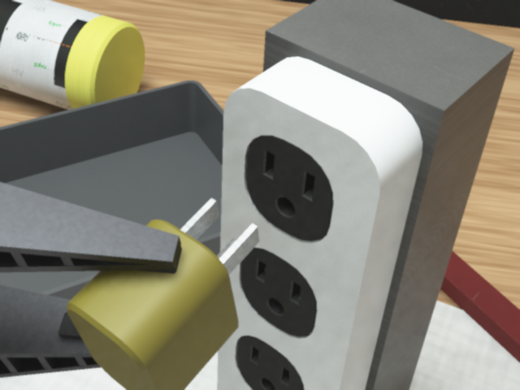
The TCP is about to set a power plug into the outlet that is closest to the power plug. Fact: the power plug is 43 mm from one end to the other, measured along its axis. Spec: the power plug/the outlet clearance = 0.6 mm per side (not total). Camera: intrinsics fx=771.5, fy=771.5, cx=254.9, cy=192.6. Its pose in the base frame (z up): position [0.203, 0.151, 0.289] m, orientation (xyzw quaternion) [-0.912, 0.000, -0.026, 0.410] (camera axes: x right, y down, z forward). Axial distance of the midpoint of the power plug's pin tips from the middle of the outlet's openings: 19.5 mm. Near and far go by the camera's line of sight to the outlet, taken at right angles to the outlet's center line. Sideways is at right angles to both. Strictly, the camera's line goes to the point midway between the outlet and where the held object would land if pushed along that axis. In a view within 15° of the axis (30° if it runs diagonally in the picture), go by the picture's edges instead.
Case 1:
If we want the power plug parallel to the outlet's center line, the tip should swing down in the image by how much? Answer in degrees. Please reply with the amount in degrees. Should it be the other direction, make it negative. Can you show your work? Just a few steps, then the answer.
Tip at (238, 230)
30 mm back along its center line: (155, 319)
If it were straight, that would be at (151, 301)
The difference has a component of 16.9 px down in the image
At about 4.46 px/mm, that's 16.9 / 4.46 = 3.8 mm
Its back end leans asin(3.8 / 30) = 7° that way, so its tip points up in the image
So: 7
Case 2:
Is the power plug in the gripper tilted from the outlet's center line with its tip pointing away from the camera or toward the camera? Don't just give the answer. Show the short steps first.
If it were straight, the power plug would be seen about 56° from end-on
It's seen about 67° from end-on
Its back end leans 67 - 56 = 11° away from the camera, so its tip points toward the camera
So: toward
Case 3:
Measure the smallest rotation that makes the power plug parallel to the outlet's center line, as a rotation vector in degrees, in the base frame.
[-10, 9, 0]
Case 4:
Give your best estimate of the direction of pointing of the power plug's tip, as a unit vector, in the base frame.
[0.63, 0.74, 0.23]
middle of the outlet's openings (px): (286, 190)
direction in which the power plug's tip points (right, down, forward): [0.62, -0.65, 0.43]
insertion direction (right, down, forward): [0.63, -0.49, 0.60]
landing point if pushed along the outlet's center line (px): (286, 191)
